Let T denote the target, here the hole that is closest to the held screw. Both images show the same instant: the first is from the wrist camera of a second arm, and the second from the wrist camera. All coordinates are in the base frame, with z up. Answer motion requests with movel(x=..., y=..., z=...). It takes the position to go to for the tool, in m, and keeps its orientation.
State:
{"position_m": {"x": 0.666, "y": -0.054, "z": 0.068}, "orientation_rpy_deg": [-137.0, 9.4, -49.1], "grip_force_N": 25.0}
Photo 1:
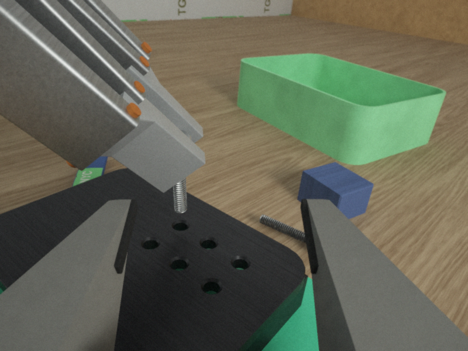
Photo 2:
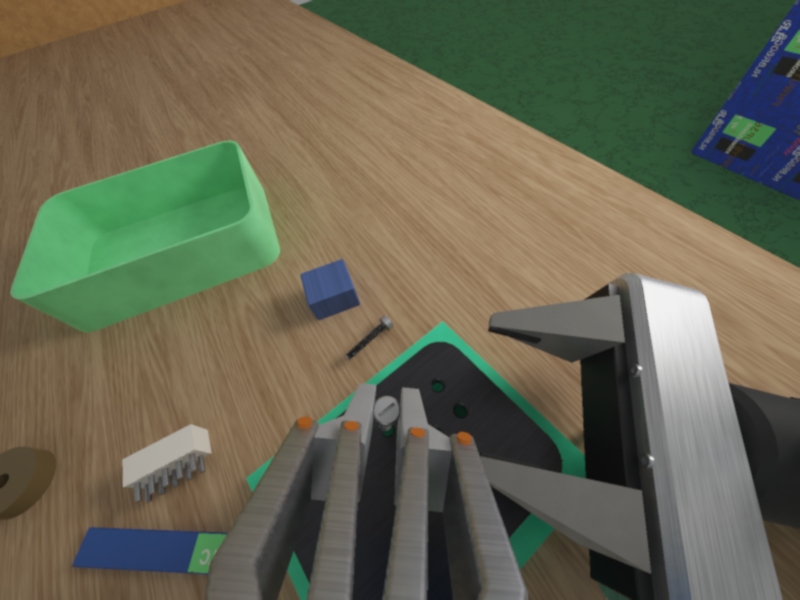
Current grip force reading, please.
25.0 N
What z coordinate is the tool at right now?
0.068 m
